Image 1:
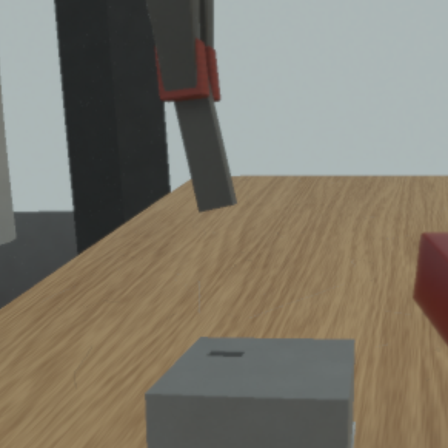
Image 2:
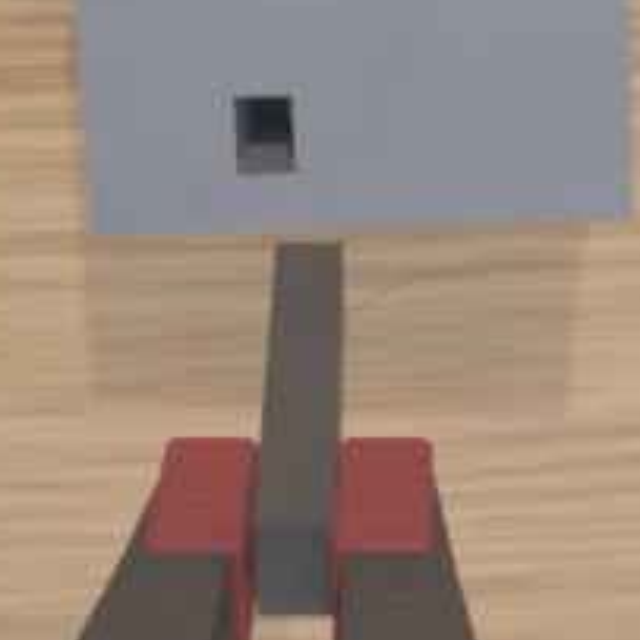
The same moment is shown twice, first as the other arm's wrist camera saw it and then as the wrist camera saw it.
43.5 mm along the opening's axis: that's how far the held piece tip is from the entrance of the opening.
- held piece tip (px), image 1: (218, 208)
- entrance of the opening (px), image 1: (225, 353)
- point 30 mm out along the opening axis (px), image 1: (223, 252)
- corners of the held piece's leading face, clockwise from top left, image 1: (198, 212), (204, 210), (237, 203), (232, 205)
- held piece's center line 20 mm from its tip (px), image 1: (202, 138)
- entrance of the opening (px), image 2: (264, 137)
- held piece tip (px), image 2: (310, 282)
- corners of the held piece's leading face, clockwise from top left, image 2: (275, 242), (342, 241), (345, 322), (279, 323)
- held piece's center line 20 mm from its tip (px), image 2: (304, 410)
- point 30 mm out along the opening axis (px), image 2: (243, 234)
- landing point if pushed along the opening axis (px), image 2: (330, 132)
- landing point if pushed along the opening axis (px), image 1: (221, 359)
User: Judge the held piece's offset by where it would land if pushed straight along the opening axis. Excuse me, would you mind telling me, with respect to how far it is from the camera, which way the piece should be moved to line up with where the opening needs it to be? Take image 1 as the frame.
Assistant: Farther from the camera
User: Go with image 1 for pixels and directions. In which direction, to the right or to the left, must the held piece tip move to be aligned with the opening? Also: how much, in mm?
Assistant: 1 mm right
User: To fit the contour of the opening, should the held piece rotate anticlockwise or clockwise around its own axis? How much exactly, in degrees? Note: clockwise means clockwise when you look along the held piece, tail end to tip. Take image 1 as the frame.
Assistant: 2 degrees anticlockwise
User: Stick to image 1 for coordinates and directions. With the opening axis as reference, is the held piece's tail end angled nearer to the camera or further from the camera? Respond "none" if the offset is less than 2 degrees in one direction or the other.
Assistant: none
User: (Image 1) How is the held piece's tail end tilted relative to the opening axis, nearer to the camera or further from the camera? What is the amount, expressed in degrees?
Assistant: 1 degree further
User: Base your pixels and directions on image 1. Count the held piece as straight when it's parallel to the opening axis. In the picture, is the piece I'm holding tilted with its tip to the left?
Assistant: No
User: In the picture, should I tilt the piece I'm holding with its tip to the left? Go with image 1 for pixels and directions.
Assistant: Yes
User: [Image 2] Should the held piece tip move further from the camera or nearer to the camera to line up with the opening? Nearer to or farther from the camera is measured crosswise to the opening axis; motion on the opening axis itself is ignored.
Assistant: further
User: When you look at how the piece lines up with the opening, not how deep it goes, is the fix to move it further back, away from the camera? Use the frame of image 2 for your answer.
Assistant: Yes
